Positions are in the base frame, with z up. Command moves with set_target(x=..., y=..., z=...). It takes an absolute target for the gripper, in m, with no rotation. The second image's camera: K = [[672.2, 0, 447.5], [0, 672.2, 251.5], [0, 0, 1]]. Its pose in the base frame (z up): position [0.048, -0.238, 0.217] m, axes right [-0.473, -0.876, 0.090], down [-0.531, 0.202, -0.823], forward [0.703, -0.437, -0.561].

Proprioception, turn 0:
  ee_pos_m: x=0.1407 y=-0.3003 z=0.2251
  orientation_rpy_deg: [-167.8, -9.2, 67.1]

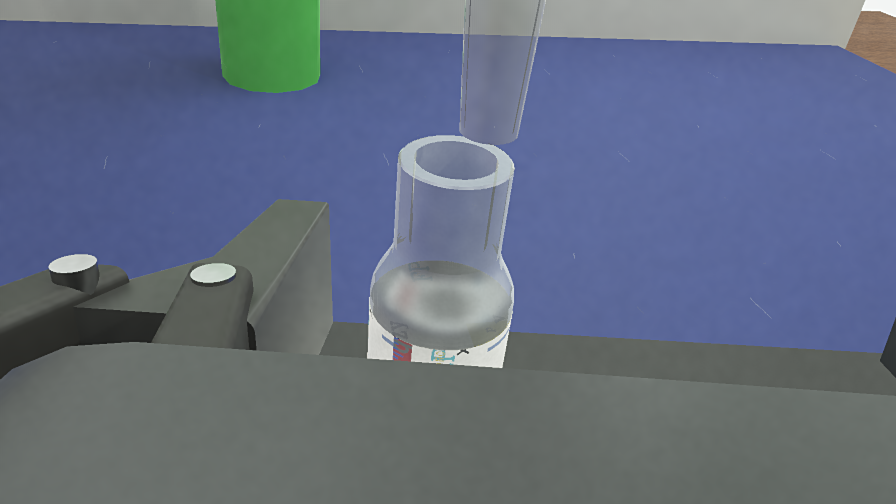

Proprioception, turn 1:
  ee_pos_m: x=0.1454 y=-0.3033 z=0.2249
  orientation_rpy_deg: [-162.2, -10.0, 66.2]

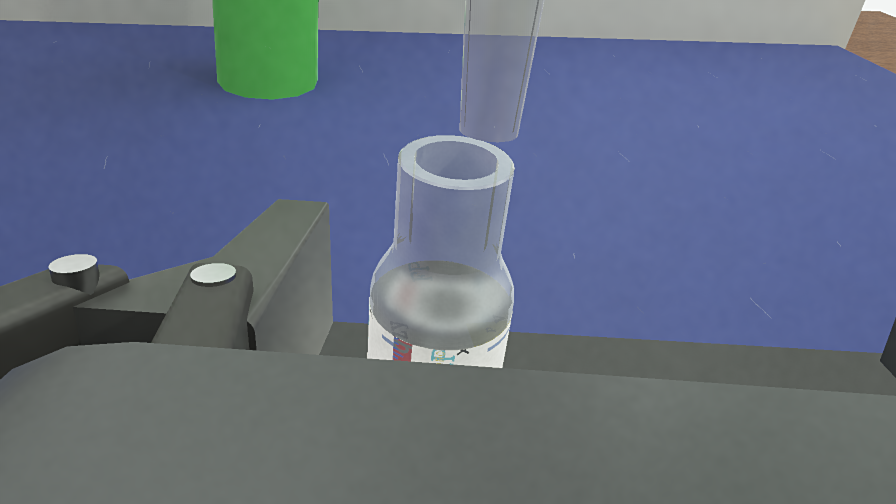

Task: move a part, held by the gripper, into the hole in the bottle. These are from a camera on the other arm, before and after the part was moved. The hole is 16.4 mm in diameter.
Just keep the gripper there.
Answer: set_target(x=0.1454, y=-0.3033, z=0.2249)
